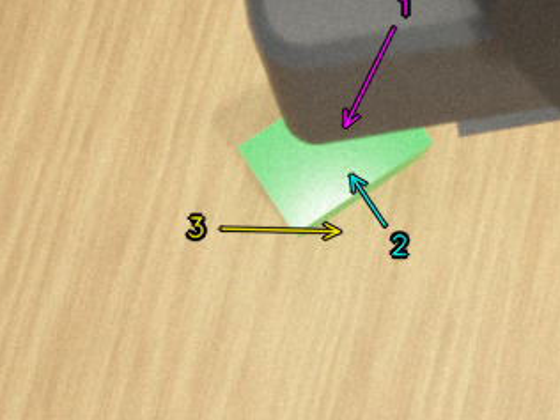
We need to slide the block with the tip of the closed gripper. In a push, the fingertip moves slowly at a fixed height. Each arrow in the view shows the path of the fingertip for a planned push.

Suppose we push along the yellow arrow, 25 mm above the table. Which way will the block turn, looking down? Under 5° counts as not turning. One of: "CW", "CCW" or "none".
CCW

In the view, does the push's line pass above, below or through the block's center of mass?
Below it

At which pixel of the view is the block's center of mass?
(335, 152)

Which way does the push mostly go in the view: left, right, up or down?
right

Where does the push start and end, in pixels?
From (221, 228) to (338, 231)
